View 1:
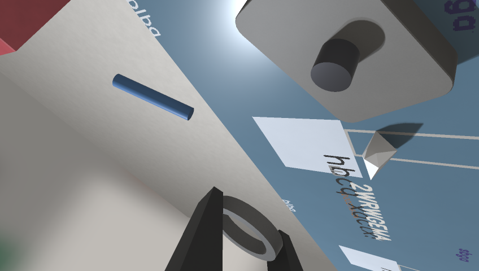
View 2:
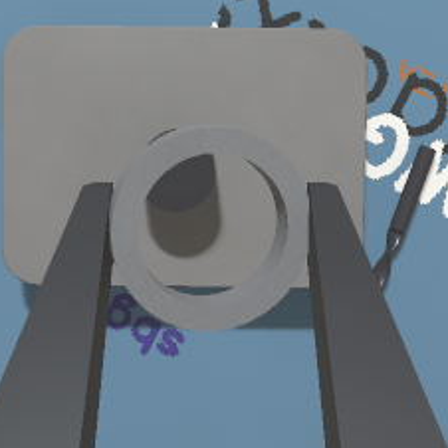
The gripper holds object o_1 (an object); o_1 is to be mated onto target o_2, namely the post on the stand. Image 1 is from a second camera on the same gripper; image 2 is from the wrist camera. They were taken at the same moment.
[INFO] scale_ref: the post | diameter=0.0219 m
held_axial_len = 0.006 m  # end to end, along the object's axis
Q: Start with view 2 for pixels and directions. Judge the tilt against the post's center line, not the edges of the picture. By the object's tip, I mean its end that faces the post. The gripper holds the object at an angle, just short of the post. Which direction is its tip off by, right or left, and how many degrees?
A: Left, 13 degrees
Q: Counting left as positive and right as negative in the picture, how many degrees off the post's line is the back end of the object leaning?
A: -13°
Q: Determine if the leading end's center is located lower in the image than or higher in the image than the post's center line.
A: Higher
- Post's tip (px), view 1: (330, 77)
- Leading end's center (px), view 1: (248, 222)
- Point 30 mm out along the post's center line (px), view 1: (312, 121)
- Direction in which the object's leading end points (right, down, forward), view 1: [0.57, -0.64, 0.52]
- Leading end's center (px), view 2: (205, 222)
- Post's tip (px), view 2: (175, 172)
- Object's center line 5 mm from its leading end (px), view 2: (212, 228)
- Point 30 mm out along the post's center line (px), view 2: (170, 186)
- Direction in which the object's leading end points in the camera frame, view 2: [-0.22, -0.07, 0.97]
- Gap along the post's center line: 89.4 mm
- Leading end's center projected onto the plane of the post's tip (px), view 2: (207, 165)
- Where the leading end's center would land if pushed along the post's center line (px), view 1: (316, 68)
